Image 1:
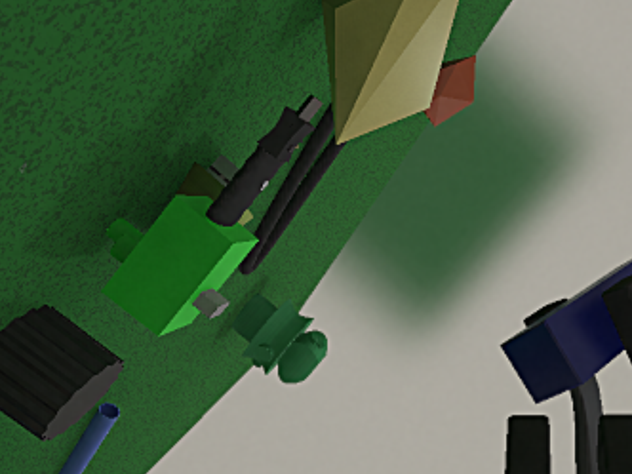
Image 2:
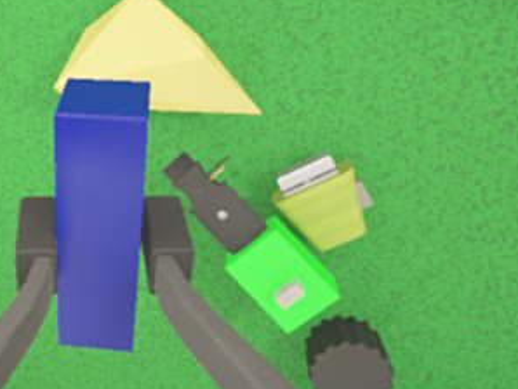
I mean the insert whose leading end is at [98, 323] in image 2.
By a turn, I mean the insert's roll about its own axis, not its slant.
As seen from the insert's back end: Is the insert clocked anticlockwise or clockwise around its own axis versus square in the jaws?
clockwise

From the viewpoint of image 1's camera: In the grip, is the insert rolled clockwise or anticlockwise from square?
anticlockwise
